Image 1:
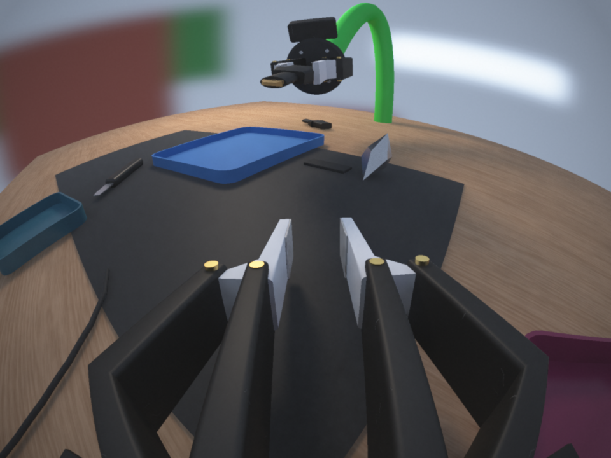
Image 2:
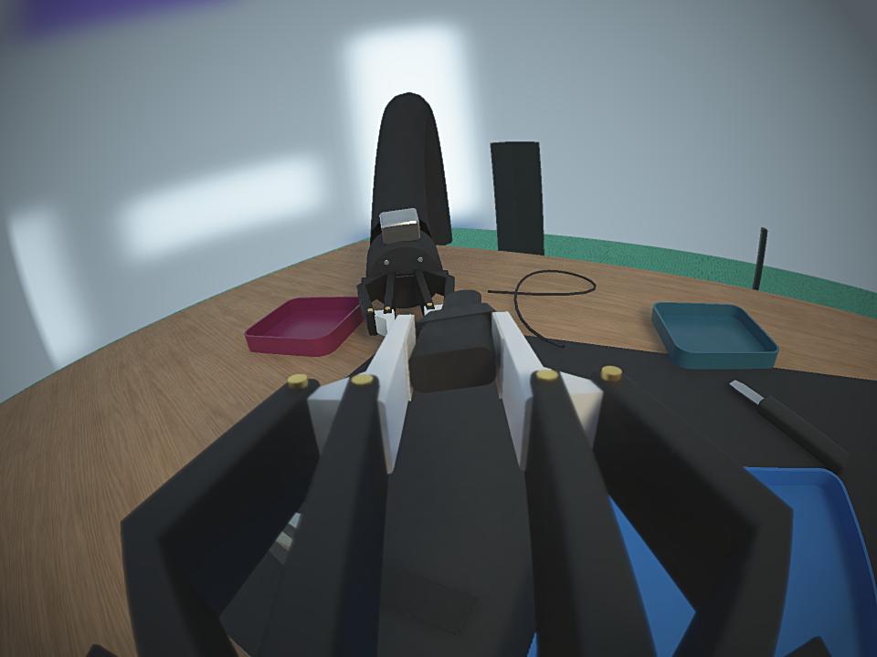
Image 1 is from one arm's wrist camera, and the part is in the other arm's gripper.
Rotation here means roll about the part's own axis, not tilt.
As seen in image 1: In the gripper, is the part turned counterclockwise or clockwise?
Clockwise
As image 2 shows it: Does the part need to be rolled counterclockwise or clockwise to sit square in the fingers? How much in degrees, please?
Clockwise, 9°
